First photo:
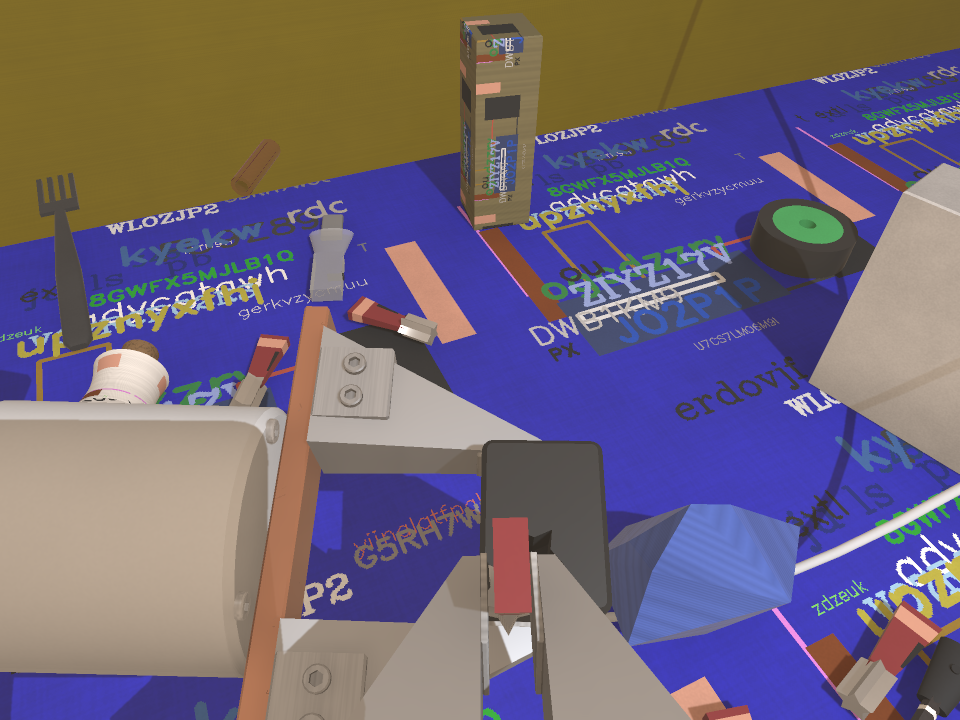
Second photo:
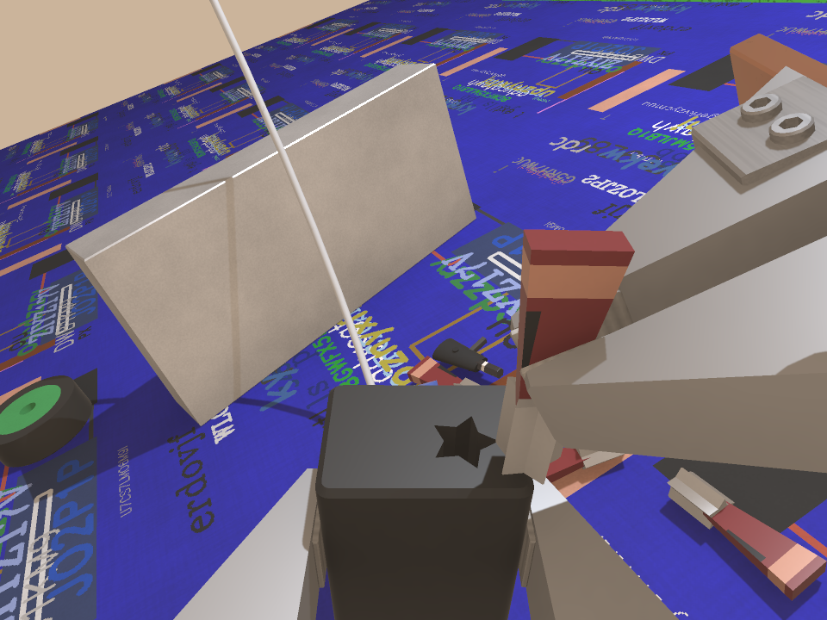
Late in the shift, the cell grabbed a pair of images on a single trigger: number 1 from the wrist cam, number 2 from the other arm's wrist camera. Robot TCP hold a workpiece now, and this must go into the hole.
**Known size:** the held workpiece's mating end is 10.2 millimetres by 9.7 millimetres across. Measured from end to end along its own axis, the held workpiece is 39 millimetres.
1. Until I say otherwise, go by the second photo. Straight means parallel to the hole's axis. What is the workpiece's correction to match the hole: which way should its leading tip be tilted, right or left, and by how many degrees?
Right, 2 degrees

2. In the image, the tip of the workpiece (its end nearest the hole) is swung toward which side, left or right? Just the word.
left

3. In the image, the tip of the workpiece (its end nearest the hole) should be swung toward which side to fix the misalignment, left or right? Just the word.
right

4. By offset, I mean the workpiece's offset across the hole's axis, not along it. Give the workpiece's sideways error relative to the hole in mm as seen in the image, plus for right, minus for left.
+10 mm

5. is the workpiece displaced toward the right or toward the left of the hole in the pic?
toward the right

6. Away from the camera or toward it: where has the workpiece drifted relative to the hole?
Toward it

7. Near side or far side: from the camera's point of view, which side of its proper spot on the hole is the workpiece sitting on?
Near side

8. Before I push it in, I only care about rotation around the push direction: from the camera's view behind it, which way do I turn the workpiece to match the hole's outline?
Clockwise

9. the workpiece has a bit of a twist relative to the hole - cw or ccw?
ccw

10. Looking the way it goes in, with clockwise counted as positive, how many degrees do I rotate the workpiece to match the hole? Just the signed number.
+2
